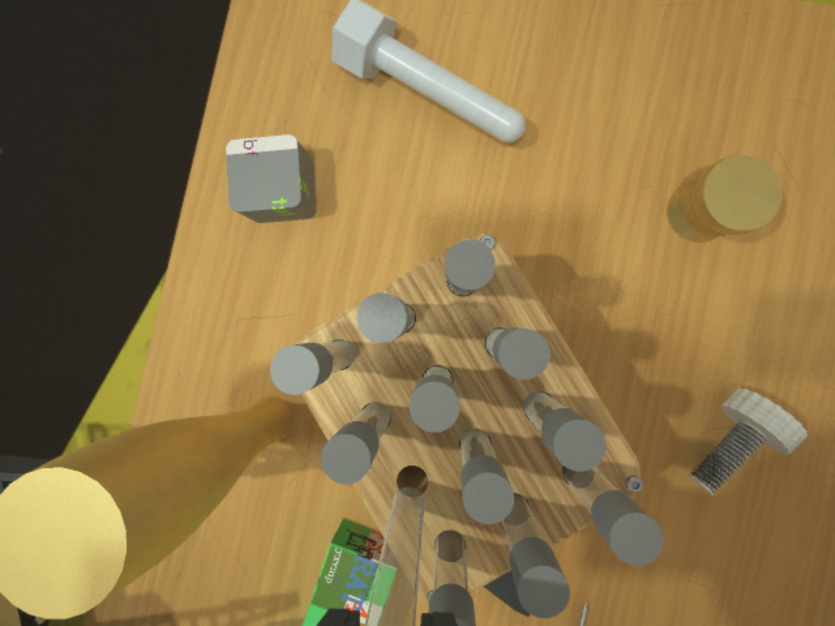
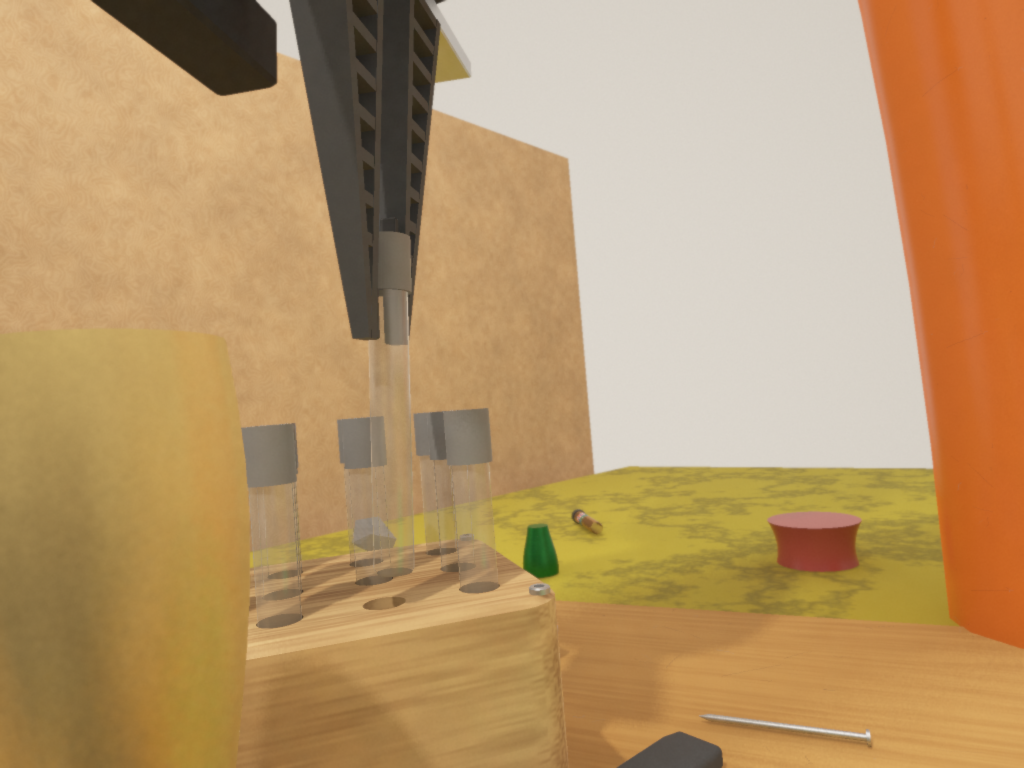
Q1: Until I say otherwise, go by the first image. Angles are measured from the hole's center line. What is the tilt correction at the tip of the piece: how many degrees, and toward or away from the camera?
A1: 2° away from the camera

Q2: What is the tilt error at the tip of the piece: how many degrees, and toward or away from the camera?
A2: 2° toward the camera

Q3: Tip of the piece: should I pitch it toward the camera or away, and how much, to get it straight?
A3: Away, 2°

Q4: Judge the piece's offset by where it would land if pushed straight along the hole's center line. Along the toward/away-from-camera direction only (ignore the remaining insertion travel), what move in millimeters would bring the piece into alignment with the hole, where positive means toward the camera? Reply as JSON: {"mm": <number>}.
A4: {"mm": 3.5}
